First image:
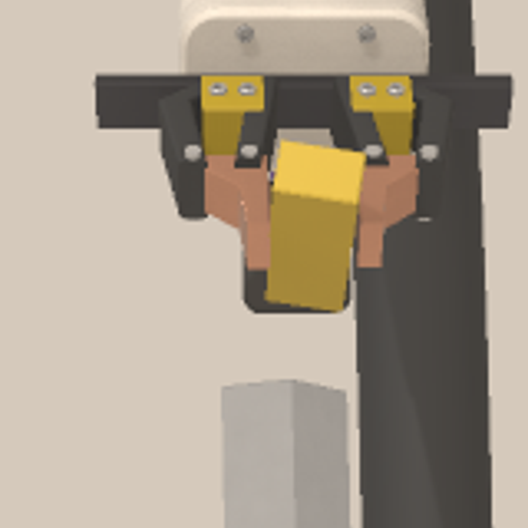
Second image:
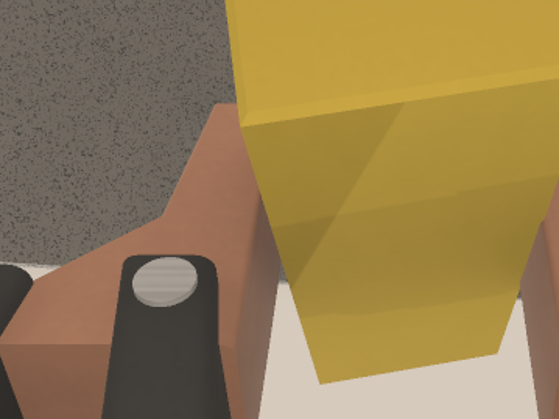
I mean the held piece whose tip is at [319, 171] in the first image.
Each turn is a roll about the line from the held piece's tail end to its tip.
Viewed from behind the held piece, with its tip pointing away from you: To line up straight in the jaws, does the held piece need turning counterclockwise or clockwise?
Clockwise
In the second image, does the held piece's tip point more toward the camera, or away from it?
Away
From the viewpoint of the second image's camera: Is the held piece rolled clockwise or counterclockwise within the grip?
Counterclockwise
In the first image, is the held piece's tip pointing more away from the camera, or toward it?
Toward
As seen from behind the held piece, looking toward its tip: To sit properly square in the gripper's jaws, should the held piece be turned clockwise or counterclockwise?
Clockwise
